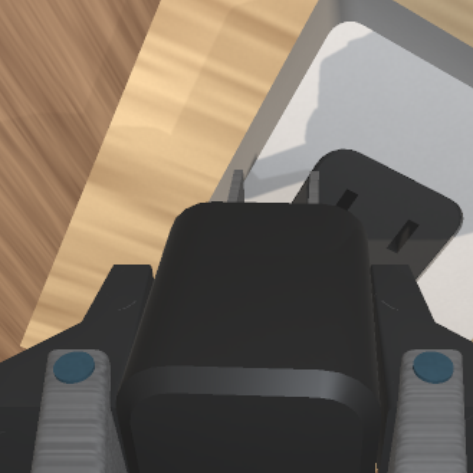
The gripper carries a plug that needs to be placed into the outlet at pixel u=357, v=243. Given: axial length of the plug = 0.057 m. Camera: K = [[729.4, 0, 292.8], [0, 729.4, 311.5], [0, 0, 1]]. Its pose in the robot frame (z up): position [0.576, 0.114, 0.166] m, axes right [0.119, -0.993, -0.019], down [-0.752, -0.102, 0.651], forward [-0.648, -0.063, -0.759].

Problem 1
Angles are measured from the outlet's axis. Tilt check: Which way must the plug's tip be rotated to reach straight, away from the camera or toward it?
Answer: The tip must be rotated 2° toward the camera.

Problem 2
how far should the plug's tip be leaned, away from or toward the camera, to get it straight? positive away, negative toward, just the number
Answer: -2°

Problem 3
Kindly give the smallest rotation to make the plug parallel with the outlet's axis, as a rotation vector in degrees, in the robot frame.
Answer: [2, -2, 0]

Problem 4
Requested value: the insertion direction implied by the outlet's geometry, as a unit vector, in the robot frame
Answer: [0.00, 0.00, -1.00]

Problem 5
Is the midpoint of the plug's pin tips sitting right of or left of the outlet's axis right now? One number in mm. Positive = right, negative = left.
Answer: -14.2

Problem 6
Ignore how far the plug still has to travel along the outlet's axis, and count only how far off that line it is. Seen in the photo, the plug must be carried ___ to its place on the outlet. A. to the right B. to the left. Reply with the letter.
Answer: A

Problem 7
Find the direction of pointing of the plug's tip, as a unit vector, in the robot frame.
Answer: [-0.04, -0.03, -1.00]

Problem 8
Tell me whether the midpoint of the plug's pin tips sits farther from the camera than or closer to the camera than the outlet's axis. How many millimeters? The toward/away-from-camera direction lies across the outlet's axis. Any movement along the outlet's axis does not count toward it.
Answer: Closer, 7.3 mm

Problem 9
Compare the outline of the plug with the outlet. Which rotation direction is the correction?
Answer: Clockwise

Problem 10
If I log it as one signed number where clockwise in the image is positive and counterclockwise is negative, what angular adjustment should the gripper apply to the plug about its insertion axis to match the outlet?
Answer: 28°

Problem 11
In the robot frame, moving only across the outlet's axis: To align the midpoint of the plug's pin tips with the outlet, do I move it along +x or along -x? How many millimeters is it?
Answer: -x, 5.1 mm
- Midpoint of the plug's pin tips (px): [277, 212]
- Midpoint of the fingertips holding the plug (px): [262, 306]
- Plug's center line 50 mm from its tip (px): [253, 424]
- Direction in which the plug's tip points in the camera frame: [0.04, -0.62, 0.78]
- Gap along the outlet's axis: 0.6 mm
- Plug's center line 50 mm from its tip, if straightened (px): [262, 435]
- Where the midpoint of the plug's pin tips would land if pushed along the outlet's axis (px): [277, 210]
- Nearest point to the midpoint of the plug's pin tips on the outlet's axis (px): [357, 245]
